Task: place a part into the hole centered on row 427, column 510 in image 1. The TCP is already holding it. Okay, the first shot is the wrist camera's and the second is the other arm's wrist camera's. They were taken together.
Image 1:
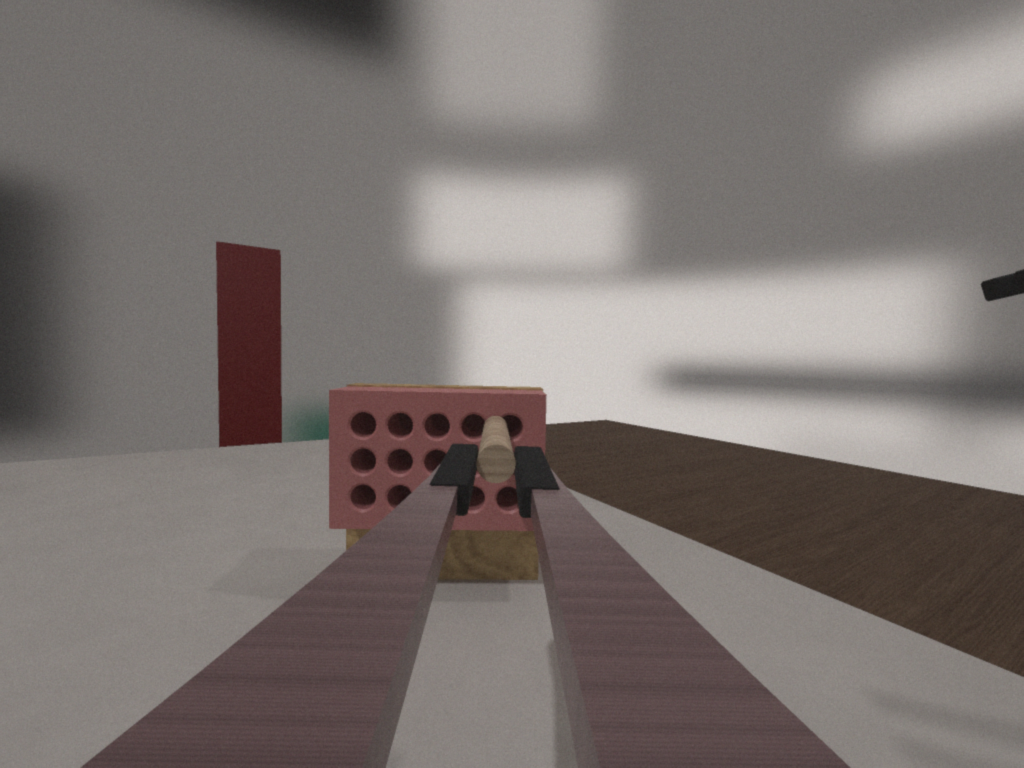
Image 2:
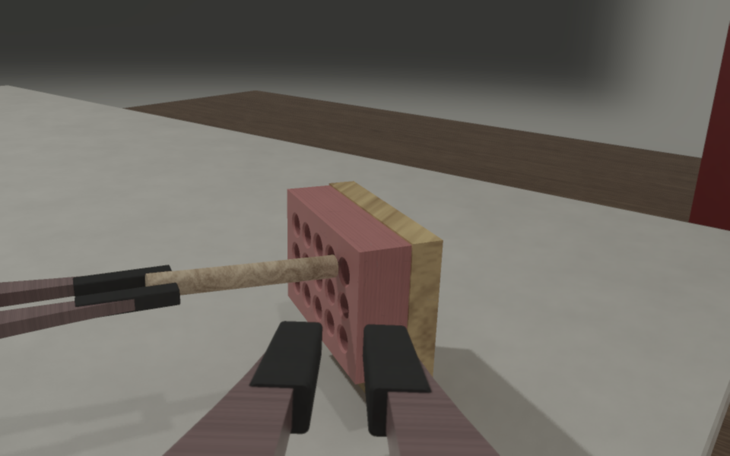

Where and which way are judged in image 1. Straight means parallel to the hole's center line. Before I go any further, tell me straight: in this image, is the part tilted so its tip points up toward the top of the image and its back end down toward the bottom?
No
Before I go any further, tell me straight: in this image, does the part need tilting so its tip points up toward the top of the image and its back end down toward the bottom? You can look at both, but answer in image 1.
Yes
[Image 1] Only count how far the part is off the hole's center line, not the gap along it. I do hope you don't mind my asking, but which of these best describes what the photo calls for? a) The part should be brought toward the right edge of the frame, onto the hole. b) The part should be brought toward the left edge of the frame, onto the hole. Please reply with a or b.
a
